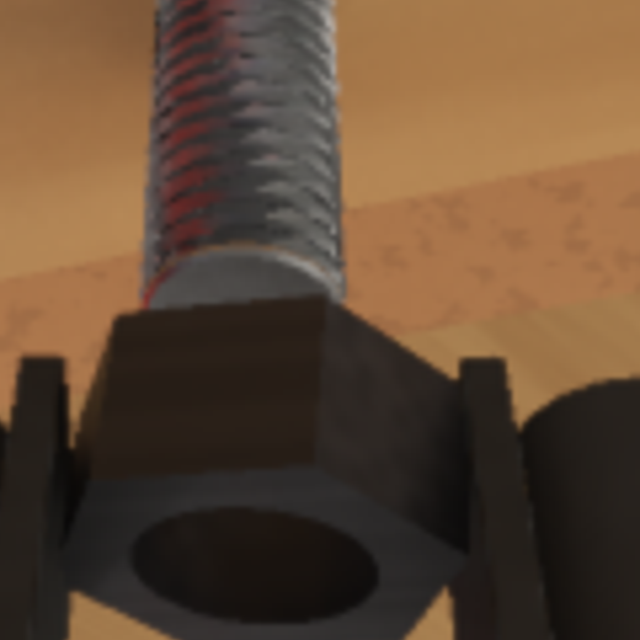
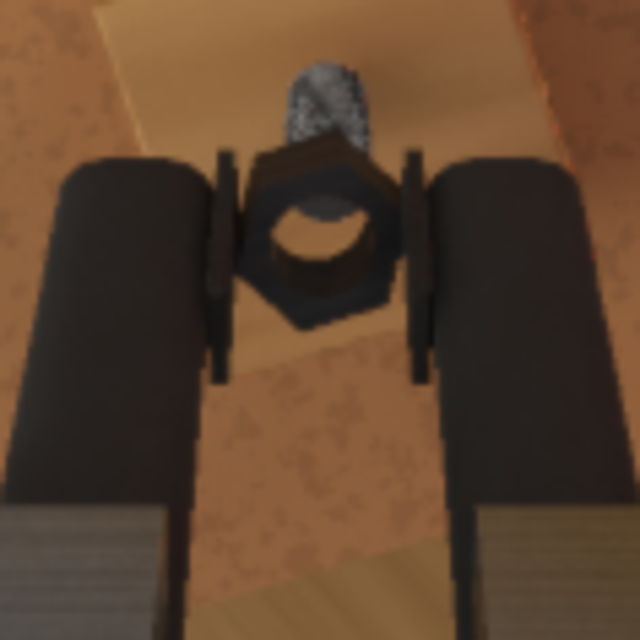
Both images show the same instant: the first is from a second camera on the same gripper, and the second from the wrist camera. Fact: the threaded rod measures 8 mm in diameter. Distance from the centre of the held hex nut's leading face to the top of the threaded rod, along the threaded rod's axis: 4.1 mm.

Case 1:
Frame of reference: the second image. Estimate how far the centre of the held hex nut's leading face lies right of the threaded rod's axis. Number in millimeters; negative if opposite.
-1.0
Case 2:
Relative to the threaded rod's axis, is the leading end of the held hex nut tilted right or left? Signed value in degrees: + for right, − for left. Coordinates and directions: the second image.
-5
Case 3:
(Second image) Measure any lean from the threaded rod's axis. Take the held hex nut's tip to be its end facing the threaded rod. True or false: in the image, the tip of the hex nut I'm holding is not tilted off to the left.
False
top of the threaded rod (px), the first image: [243, 316]
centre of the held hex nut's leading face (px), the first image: [270, 399]
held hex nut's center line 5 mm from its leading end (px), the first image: [258, 522]
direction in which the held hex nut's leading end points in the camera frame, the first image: [0.08, -0.78, 0.61]
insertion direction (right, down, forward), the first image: [0.00, -0.76, 0.65]
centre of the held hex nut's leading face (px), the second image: [316, 210]
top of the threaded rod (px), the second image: [328, 182]
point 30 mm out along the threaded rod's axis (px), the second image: [330, 380]
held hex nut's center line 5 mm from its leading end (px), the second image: [321, 237]
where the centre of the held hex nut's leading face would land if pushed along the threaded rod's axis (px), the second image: [316, 187]
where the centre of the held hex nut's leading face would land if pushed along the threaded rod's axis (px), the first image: [269, 309]
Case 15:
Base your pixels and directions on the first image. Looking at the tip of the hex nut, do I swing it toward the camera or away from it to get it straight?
Away
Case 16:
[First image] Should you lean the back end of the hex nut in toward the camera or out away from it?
toward
